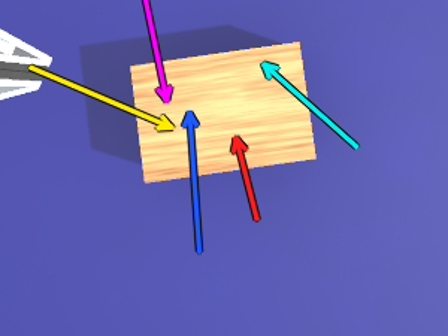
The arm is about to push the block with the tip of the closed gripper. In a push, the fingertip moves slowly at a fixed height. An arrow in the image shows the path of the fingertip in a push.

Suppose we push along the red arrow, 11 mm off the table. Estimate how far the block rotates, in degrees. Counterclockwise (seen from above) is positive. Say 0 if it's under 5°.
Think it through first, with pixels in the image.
The push goes from (256, 218) to (236, 138).
In the image, it goes mostly up.
The center of mass is at (228, 111).
The push's line passes through the center of mass.
Pushing up, through the center of mass, slides it with almost no turn.
Answer: 0
